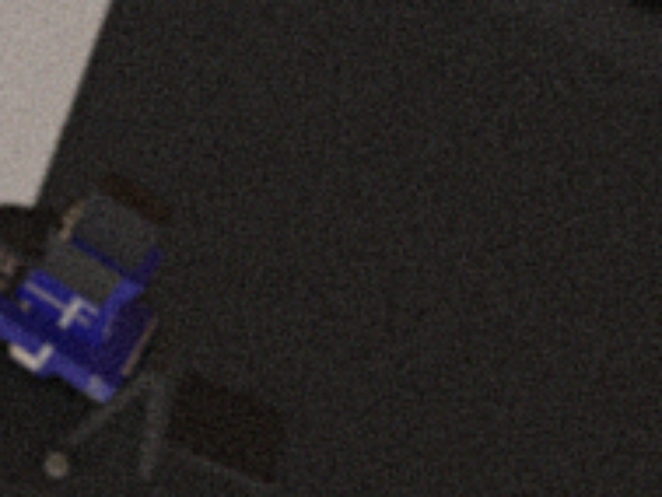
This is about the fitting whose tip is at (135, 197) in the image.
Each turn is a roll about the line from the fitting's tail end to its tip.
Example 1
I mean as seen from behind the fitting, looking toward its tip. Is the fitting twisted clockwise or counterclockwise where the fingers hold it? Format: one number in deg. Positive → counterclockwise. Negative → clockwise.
12
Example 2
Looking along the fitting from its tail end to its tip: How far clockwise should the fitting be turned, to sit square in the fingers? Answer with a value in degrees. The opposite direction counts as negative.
12
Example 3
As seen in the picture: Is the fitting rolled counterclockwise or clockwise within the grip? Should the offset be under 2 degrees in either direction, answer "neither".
Clockwise
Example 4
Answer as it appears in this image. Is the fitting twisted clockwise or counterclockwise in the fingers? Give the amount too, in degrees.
Clockwise, 12 degrees
